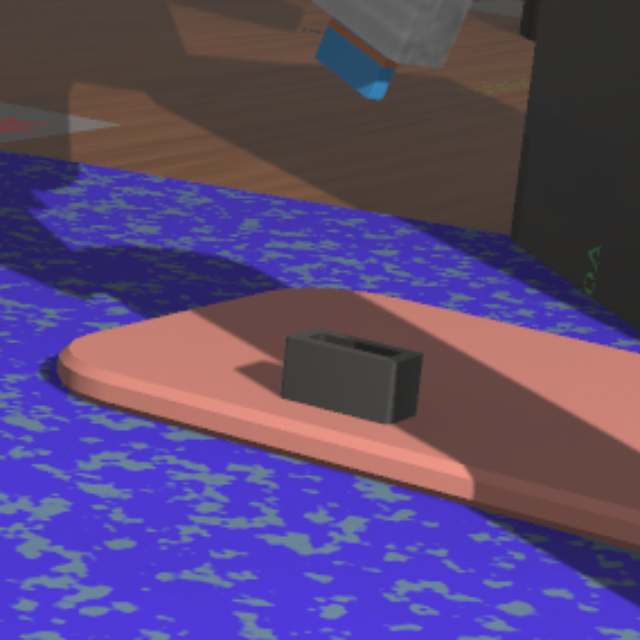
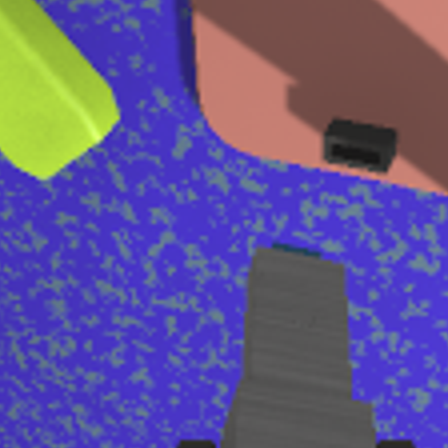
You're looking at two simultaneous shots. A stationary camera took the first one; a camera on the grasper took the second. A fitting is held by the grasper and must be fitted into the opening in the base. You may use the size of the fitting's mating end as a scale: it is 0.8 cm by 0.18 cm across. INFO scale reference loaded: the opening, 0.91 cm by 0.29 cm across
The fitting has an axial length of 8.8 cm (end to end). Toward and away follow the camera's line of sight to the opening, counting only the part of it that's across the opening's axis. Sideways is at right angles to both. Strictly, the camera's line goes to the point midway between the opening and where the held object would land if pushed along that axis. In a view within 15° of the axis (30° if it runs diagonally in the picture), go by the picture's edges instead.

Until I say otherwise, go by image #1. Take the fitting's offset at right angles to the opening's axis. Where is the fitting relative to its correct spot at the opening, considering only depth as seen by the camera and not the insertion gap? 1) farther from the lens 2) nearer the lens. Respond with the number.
2
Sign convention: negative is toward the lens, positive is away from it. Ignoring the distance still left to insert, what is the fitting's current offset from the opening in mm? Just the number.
-1.7
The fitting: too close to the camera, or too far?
Too close
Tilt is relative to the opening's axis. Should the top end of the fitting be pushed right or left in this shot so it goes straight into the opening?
Left.
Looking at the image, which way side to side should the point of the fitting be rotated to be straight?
Right
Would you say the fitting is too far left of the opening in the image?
Yes
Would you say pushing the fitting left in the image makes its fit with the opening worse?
Yes
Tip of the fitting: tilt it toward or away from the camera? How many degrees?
Toward, 9°
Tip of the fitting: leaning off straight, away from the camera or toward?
Away
